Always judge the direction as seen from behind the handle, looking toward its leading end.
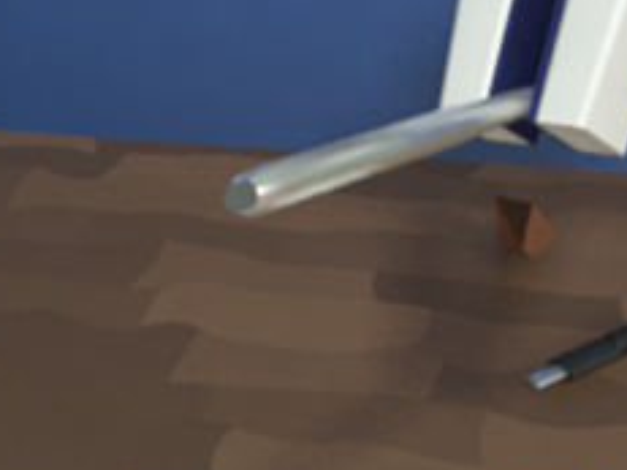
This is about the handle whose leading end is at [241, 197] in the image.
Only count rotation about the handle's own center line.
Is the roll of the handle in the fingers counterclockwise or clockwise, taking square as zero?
clockwise
